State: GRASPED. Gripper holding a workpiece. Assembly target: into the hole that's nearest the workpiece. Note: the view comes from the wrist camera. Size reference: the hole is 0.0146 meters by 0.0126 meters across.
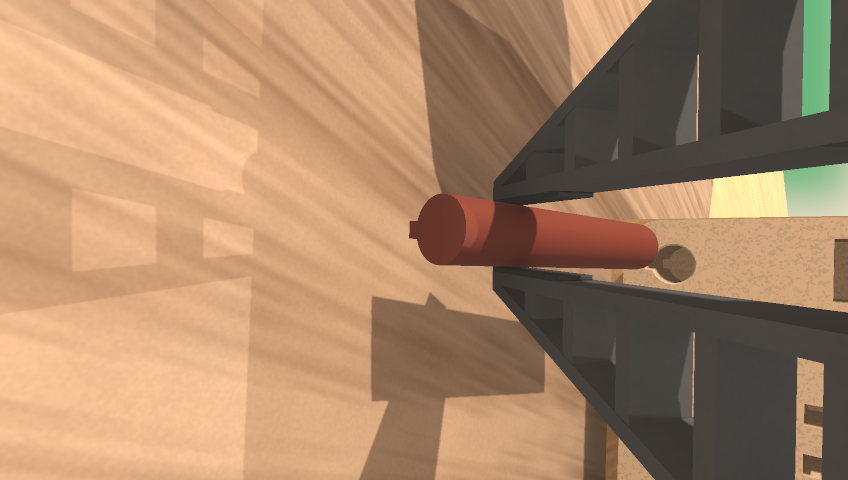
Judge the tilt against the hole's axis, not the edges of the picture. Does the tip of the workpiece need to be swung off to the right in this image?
No.

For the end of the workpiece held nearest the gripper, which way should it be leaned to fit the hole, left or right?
right

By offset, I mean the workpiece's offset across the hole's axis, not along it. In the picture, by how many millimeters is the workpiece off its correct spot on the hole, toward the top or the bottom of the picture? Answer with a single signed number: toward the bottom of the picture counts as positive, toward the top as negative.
-4.5 mm
